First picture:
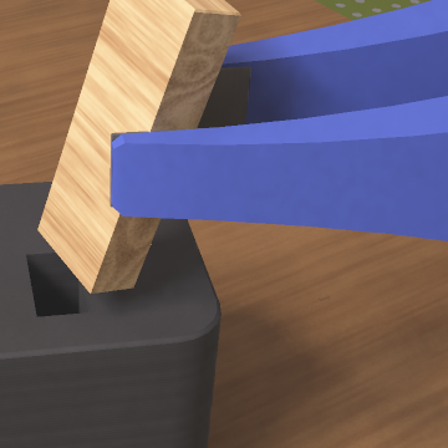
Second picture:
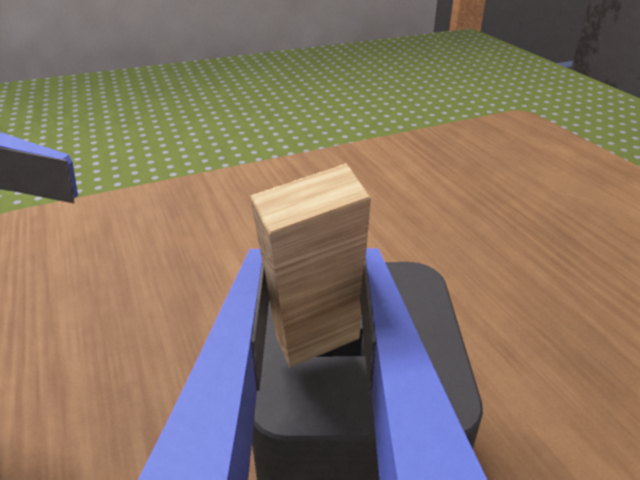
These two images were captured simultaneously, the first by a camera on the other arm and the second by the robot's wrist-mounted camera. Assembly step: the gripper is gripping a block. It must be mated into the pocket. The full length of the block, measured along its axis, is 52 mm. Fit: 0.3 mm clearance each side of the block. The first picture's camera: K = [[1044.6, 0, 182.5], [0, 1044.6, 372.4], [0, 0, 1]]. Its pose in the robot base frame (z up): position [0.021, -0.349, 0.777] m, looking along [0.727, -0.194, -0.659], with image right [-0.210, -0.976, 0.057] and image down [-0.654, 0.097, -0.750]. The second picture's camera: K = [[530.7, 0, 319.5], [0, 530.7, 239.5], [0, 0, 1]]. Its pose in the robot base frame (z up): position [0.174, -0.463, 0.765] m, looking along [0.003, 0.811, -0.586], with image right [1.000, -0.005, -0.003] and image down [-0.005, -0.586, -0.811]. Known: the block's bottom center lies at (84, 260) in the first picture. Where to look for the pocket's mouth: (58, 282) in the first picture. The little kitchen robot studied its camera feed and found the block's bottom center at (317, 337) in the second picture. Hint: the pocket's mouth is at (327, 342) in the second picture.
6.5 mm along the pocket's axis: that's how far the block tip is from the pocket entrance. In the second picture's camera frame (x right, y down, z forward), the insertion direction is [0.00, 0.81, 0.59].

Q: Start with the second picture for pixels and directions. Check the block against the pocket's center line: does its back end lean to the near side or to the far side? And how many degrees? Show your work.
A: If it were straight, the block would be seen about 44° from end-on
It's seen about 27° from end-on
Its back end leans 44 - 27 = 17° to the near side, so its bottom points to the far side
Final answer: near side, 17°
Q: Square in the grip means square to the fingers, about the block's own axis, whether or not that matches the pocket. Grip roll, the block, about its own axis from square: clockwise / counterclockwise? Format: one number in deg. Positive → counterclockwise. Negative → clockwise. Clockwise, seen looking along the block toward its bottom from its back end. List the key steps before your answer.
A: Across its bottom, its midline runs from (282, 351) to (350, 323)
Square in the fingers, that would run from (280, 337) to (354, 336)
So it's rolled about 24° counterclockwise
Final answer: 24
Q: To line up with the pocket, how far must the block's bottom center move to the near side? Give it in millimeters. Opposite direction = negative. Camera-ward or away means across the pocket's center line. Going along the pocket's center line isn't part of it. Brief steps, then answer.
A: The second picture: bottom at (317, 337), pocket at (327, 342)
The first picture: bottom at (84, 260), pocket at (58, 282)
Let g be the gap along the axis, d the offset away from the second picture's camera, and s the offset to the right in the second picture
s ≈ -2.6 mm
In the second picture it looks 1.1 mm out along the axis: 0.69 g + 0.73 d + 0.01 s = 1.1
In the first picture it looks 4.7 mm across the axis (right is positive): -1.0 d - 0.1 s = 4.7
Solving: g = 6.3 mm, d = -4.4 mm
Final answer: -4.4
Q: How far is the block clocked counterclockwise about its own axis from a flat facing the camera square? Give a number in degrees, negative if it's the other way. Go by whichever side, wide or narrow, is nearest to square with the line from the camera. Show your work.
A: Across its bottom, its midline runs from (282, 351) to (350, 323)
Square to the camera, that would run from (280, 339) to (354, 335)
So it's rolled about 21° counterclockwise
Final answer: 21
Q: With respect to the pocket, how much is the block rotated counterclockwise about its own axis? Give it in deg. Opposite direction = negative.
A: 24
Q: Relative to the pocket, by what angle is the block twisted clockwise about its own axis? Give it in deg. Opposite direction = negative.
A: -24
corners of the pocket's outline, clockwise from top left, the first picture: (25, 254), (78, 250), (93, 312), (36, 317)
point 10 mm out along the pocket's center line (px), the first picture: (57, 237)
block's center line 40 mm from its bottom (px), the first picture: (156, 56)
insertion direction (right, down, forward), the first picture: [-0.06, 0.75, 0.66]
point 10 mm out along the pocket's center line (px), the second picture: (327, 314)
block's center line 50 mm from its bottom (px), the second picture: (310, 204)
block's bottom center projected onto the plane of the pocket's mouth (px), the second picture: (317, 355)
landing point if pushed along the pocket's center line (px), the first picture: (84, 289)
